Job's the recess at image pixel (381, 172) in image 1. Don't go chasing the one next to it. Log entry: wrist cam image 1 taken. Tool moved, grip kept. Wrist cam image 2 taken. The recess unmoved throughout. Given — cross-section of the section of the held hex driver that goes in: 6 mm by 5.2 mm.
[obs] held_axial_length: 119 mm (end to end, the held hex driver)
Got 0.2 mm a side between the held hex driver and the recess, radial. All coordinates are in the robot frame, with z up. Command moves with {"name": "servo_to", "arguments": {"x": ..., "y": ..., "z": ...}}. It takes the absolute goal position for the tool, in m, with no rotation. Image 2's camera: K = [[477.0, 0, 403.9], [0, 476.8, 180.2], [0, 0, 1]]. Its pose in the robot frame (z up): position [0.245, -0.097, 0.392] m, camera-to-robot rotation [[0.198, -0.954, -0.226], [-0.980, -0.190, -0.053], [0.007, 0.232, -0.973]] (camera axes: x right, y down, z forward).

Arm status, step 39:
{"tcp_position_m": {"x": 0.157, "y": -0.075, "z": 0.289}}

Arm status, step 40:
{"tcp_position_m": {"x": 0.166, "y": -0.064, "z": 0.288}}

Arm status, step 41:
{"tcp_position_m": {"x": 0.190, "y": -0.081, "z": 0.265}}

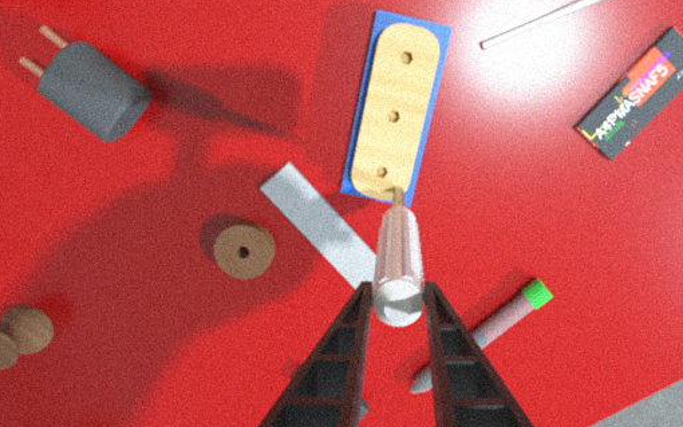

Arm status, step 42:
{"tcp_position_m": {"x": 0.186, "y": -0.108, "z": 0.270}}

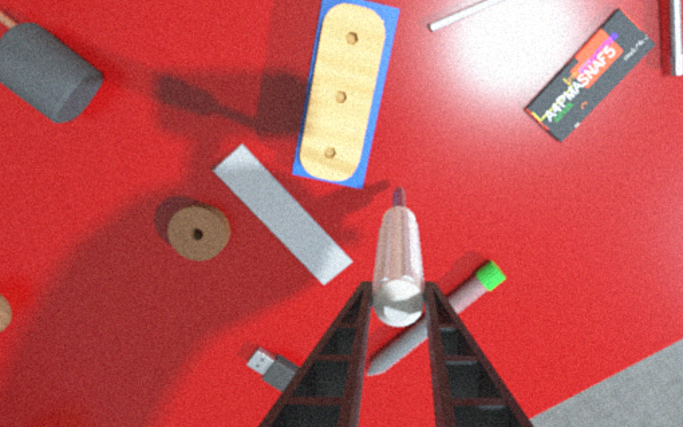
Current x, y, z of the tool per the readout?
{"x": 0.186, "y": -0.108, "z": 0.270}

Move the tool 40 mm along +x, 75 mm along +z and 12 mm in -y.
{"name": "servo_to", "arguments": {"x": 0.226, "y": -0.120, "z": 0.345}}
